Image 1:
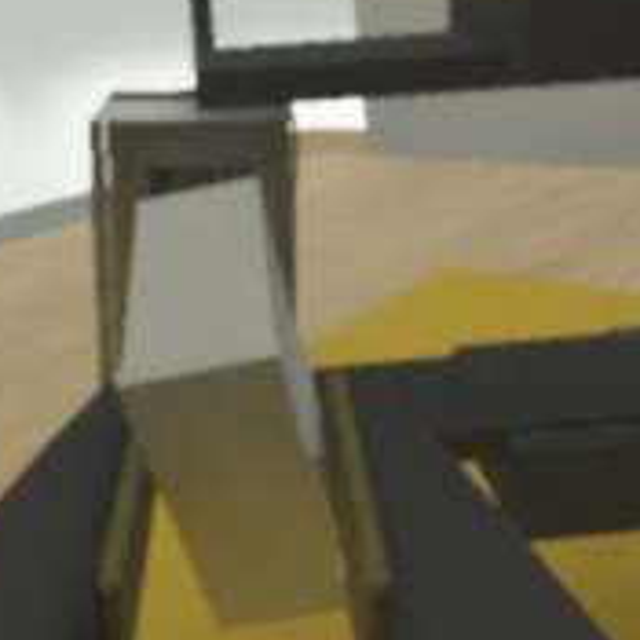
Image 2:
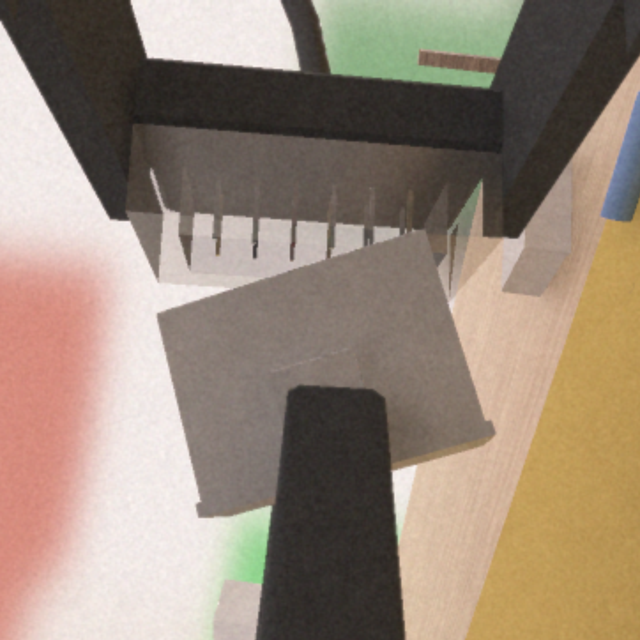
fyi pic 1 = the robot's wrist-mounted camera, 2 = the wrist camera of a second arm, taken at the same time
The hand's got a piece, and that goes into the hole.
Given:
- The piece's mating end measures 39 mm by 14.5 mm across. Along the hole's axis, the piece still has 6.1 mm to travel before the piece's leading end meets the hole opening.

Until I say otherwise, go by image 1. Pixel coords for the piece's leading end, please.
[233, 307]
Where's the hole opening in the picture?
[195, 304]
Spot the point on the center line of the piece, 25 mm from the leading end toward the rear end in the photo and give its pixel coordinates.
[242, 471]
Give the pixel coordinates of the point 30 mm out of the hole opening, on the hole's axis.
[180, 428]
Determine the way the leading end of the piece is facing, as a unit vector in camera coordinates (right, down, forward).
[-0.04, -0.50, 0.86]
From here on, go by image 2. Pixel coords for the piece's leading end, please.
[295, 288]
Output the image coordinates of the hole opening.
[310, 263]
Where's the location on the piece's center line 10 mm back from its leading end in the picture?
[313, 350]
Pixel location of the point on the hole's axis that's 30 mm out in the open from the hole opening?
[302, 452]
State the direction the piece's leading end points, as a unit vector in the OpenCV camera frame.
[-0.26, -0.95, 0.16]
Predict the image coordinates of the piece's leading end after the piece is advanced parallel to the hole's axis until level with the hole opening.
[297, 249]
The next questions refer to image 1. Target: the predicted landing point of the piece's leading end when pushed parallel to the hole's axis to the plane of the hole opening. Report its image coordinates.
[234, 288]
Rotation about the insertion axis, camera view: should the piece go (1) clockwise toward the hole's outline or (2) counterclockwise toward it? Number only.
1
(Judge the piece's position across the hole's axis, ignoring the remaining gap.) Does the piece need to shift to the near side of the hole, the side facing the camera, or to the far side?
far
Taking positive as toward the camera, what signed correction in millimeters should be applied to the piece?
-3 mm
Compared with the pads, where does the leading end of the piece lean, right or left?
left
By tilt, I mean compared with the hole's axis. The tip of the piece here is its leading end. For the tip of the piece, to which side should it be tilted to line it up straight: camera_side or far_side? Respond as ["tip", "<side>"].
["tip", "far_side"]
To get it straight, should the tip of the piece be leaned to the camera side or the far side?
Lean it 17.1° to the far side.
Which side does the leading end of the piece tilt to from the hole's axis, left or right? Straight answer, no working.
left
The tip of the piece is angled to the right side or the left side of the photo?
It is angled to the left side.
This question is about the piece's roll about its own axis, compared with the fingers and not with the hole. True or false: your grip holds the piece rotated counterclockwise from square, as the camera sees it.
True
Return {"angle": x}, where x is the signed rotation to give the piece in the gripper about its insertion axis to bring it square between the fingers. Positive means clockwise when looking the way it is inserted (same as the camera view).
{"angle": 12.4}
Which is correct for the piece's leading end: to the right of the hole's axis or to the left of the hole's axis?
right
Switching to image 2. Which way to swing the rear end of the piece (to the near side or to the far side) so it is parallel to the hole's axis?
far side
